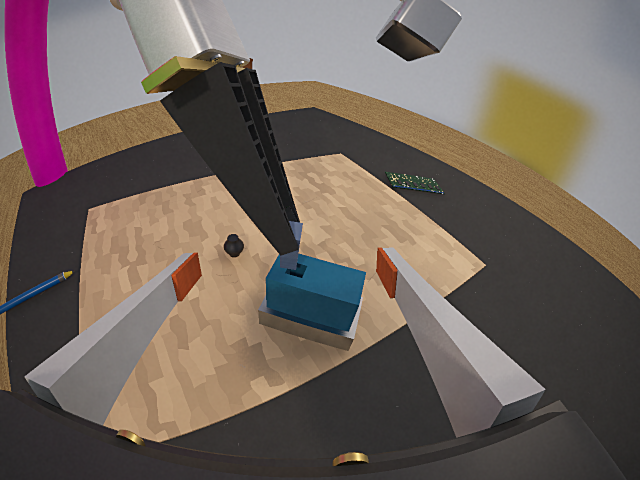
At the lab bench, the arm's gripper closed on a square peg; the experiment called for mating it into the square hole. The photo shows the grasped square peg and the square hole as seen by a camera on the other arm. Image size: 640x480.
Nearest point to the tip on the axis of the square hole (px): [296, 263]

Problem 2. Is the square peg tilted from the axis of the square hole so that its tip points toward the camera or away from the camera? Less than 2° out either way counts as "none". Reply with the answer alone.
Away
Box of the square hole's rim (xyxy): [284, 261, 307, 278]
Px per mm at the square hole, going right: 1.4
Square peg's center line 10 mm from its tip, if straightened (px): [290, 250]
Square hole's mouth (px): [296, 269]
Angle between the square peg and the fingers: 44°
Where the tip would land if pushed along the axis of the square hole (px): [288, 267]
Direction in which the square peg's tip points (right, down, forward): [-0.13, 0.44, 0.89]
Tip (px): [289, 261]
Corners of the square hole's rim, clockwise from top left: [290, 261], [307, 265], [302, 278], [284, 273]

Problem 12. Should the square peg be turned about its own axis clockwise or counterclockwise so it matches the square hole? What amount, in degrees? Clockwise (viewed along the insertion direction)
Clockwise, 12°

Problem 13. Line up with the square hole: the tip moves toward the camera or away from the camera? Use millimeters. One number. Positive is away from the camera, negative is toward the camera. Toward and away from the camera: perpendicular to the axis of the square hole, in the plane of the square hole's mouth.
-1.3
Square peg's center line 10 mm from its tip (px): [289, 255]
